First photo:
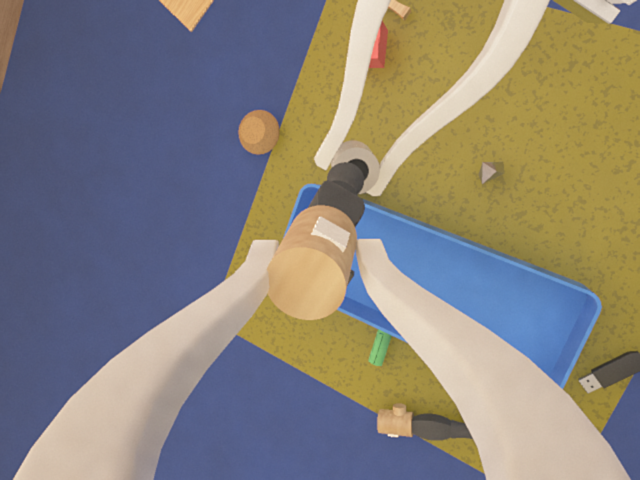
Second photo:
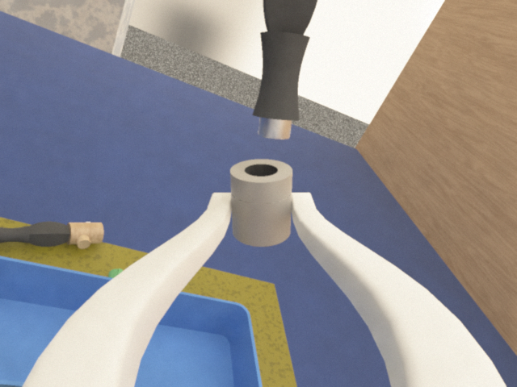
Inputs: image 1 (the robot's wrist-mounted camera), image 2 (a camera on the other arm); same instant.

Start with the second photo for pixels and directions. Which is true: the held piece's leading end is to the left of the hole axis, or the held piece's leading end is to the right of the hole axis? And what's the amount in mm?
4 mm right
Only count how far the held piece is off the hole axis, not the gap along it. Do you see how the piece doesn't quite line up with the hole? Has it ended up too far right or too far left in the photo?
It's ended up too far right.
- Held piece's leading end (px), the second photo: [273, 136]
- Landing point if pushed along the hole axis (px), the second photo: [273, 167]
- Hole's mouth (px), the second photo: [261, 170]
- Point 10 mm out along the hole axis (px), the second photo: [261, 142]
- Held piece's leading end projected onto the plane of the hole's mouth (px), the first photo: [345, 171]
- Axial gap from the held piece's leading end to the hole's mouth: 11 mm
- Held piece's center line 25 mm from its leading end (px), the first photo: [339, 194]
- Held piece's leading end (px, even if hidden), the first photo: [347, 176]
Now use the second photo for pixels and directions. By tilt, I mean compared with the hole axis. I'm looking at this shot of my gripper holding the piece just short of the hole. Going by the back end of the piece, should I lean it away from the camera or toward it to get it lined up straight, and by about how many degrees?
Toward the camera, 9°
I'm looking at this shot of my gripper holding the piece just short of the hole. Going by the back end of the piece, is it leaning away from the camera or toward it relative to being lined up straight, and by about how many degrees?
Away from the camera, 9°
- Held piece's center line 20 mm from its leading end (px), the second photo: [280, 75]
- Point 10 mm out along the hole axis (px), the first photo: [358, 175]
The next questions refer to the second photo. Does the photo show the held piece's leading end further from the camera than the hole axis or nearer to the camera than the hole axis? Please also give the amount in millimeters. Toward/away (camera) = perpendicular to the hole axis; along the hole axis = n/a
2 mm further
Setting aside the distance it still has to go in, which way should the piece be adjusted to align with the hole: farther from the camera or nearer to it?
Nearer
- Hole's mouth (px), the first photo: [356, 171]
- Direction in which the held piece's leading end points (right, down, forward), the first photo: [0.18, -0.40, 0.90]
